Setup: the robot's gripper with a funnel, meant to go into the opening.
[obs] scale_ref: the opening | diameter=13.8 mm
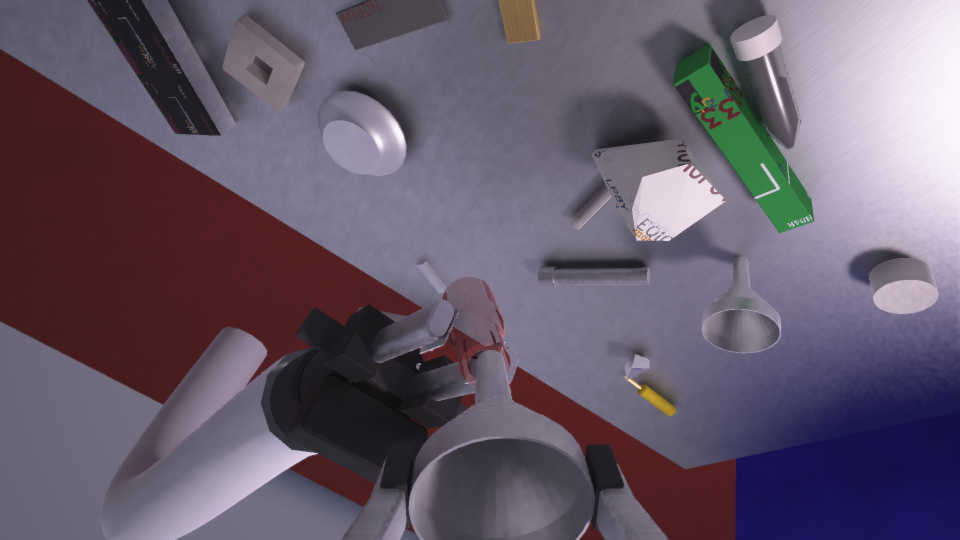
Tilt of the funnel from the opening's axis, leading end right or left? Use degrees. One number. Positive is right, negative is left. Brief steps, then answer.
Leading end at [490, 361]
50 mm back along its center line: [498, 459]
If it were straight, that would be at [516, 452]
The difference has a component of 19.6 px left
At about 3.52 px/mm, that's 19.6 / 3.52 = 5.6 mm
Its tail end leans asin(5.6 / 50) = 6° that way, so its leading end points right
=> 6
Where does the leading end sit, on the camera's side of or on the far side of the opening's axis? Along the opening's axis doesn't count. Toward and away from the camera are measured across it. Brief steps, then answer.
Leading end at [490, 361], opening at [485, 365]
Gap along the axis ≈ 10.5 mm
Pushed straight in, it lands at [486, 347]
Its miss has a component of 16.8 px towards the camera
Scale that way ≈ 2.19 px/mm
Offset = 16.8 / 2.19 = 7.7 mm
=> Camera's side
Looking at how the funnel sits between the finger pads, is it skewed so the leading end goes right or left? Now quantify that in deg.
Left, 1°
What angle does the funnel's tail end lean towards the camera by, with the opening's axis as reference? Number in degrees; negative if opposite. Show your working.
Leading end at [490, 361]
50 mm back along its center line: [498, 459]
If it were straight, that would be at [516, 452]
The difference has a component of 2.3 px away from the camera
At about 2.77 px/mm, that's 2.3 / 2.77 = 0.8 mm
Its tail end leans asin(0.8 / 50) = 1° that way, so its leading end points towards the camera
=> -1
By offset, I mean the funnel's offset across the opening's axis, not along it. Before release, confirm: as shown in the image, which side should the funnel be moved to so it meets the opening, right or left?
Left
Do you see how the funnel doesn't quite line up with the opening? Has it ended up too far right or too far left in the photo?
It's ended up too far right.
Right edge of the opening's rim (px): [502, 360]
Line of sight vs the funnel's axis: 34°
